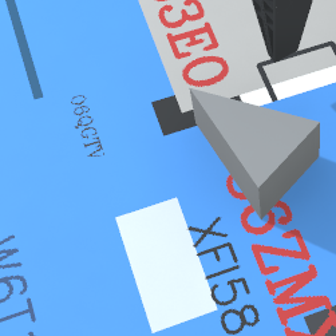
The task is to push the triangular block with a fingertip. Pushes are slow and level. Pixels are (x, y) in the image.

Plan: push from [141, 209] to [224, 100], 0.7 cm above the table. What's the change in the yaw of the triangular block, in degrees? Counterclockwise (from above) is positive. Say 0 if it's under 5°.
-36
